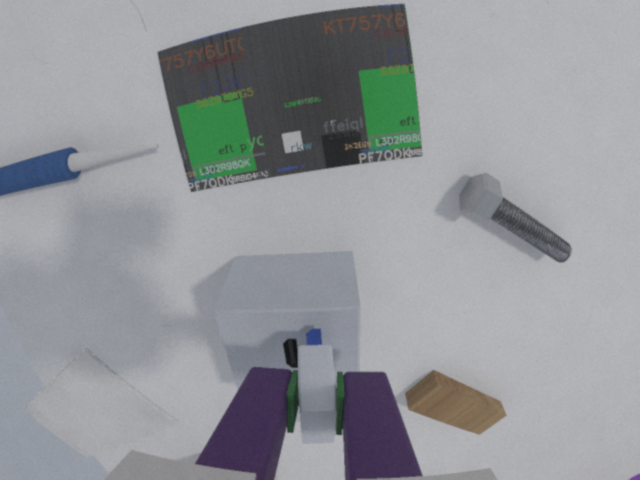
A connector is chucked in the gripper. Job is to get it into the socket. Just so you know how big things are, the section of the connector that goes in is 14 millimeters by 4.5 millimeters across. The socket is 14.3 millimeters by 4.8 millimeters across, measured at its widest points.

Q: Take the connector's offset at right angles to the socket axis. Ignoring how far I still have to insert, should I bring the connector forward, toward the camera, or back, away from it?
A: I should bring it back.
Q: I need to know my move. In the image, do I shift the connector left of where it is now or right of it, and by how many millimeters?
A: Left of it, 7 mm
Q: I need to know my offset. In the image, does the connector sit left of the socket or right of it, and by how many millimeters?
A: Right of it, 7 mm
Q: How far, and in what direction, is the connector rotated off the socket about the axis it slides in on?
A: 4 degrees clockwise
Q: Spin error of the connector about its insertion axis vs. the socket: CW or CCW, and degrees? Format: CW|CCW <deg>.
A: CW 4
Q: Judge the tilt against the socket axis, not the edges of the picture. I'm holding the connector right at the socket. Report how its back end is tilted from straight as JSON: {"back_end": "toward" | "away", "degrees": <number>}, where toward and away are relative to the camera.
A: {"back_end": "away", "degrees": 5}
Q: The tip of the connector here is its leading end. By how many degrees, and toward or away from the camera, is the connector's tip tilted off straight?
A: 5 degrees, toward the camera.
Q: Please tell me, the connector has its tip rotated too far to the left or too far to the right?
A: Too far to the left.
